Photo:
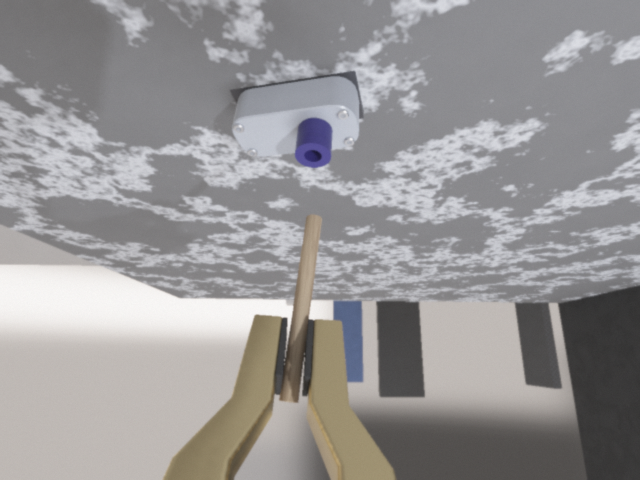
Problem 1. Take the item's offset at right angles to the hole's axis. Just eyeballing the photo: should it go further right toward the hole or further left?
It should go further left.
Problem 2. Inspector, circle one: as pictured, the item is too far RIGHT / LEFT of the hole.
Right
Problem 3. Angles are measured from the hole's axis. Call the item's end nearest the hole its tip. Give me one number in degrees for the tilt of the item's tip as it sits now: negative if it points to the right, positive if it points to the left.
-3°
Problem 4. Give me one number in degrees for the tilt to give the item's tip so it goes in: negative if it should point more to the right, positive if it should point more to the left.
+3°
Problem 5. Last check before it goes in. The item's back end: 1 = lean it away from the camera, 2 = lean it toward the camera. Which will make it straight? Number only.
2
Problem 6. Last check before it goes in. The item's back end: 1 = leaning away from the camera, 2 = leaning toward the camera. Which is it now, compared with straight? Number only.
1
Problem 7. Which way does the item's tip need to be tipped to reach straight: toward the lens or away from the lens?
Away from the lens, by 3°.
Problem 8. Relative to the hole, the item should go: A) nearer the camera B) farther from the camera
B
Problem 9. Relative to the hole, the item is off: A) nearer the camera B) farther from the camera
A
